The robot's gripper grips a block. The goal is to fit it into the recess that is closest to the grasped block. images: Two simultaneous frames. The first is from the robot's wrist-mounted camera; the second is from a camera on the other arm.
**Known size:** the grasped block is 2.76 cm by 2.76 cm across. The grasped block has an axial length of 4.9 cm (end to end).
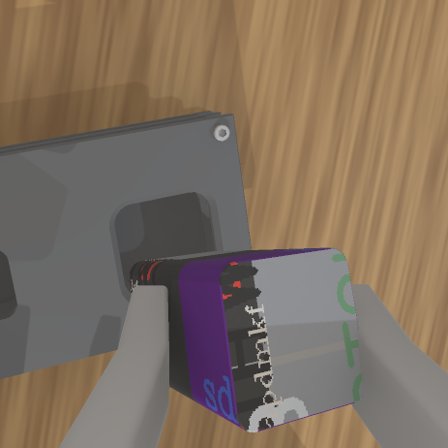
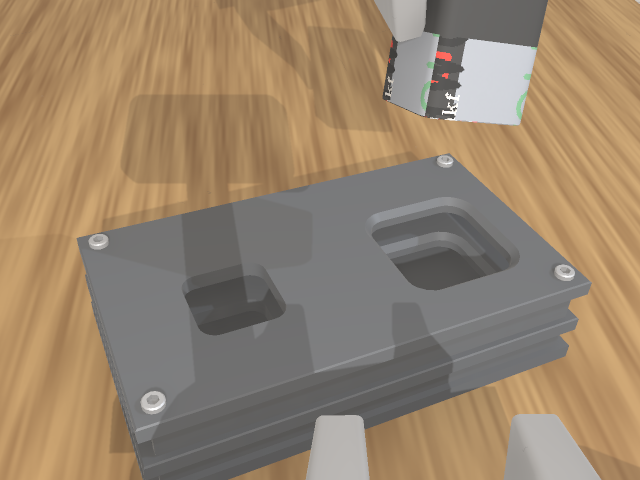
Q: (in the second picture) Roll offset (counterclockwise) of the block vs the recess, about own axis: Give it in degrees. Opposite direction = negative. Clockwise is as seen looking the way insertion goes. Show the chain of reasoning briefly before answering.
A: Across its tip, its midline runs from (399, 107) to (495, 115)
Matched to the recess, that would run from (403, 108) to (491, 114)
So it's rolled about 7° clockwise
Answer: -7

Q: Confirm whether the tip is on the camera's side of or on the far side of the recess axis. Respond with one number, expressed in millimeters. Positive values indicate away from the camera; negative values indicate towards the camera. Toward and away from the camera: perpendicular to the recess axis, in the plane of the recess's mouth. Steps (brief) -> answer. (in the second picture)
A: The second picture: tip at (448, 111), recess at (440, 239)
The first picture: tip at (183, 309), recess at (169, 247)
Let g be the gap along the axis, d the offset away from the second picture's camera, and s the offset to the right in the second picture
s ≈ -3.7 mm
In the second picture it looks 32.4 mm out along the axis: 0.79 g + 0.61 d + 0.01 s = 32.4
In the first picture it looks -6.5 mm across the axis (right is positive): 0.89 d + 0.45 s = -6.5
Solving: g = 45.3 mm, d = -5.4 mm
Answer: -5.4

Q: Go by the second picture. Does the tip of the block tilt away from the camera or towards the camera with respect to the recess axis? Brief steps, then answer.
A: If it were straight, the block would be seen about 63° from end-on
It's seen about 83° from end-on
Its back end leans 83 - 63 = 20° away from the camera, so its tip points towards the camera
Answer: Towards
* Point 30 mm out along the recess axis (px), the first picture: (190, 277)
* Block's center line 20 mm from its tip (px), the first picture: (219, 317)
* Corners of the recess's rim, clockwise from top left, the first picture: (112, 209), (209, 189), (222, 282), (128, 304)
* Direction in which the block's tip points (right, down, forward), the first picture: [-0.38, 0.18, 0.91]
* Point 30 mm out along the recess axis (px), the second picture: (455, 153)
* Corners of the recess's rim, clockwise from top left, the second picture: (363, 220), (457, 196), (522, 260), (420, 290)
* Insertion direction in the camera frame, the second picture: [-0.03, 0.78, 0.62]
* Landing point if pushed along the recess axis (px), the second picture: (426, 248)
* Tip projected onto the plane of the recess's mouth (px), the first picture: (152, 256)

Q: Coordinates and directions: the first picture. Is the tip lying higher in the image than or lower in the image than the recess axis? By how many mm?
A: 3.0 mm lower
